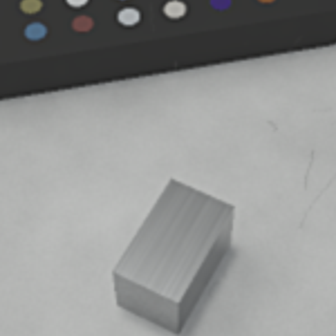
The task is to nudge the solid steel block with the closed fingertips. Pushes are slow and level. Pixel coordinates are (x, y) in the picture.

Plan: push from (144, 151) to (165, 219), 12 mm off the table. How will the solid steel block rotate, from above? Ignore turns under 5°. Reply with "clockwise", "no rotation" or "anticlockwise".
clockwise
